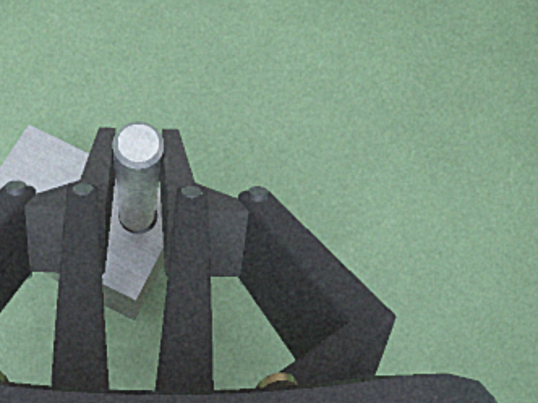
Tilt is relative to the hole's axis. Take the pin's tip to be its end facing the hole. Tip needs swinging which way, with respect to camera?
Toward the camera.
